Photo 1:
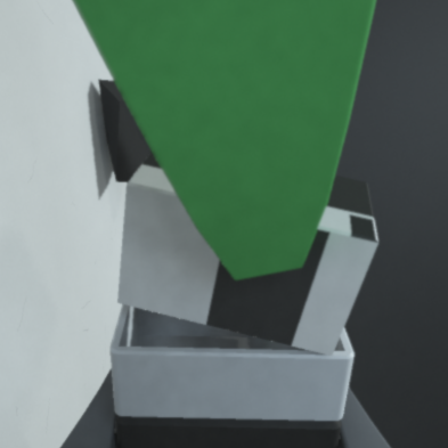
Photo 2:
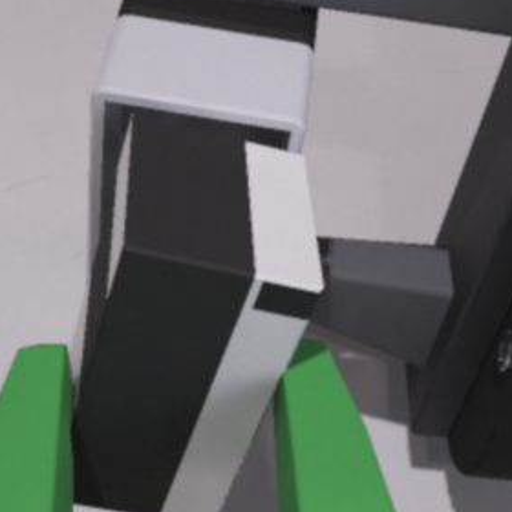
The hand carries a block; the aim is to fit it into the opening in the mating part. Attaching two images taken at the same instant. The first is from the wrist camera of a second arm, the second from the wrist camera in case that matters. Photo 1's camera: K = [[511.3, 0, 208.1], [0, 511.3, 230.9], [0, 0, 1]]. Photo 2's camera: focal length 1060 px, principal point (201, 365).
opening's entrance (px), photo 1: (230, 313)
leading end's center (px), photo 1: (230, 295)
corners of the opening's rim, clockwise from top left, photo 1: (135, 282), (322, 286), (345, 351), (118, 346)
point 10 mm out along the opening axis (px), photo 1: (232, 261)
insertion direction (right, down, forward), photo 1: [-0.02, 0.90, 0.44]
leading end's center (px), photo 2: (175, 265)
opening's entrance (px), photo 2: (182, 243)
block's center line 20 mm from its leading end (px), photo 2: (174, 395)
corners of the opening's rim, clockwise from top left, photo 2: (104, 100), (291, 131), (244, 357), (95, 332)
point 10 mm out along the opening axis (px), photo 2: (168, 309)
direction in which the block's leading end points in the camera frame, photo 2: [-0.01, -0.68, 0.73]
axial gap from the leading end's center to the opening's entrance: 3.5 mm
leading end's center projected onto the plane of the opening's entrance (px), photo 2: (180, 243)
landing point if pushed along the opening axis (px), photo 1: (230, 312)
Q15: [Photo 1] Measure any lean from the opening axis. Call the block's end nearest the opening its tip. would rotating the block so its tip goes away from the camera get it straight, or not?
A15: no
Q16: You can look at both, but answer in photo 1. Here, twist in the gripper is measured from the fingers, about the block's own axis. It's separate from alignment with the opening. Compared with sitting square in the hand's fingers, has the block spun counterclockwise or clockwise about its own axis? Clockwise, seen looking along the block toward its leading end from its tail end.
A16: clockwise
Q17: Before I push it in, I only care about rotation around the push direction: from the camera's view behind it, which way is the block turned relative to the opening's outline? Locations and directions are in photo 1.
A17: Clockwise
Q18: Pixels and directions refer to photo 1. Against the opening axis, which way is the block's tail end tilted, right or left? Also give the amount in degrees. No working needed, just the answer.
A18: right, 8.2°
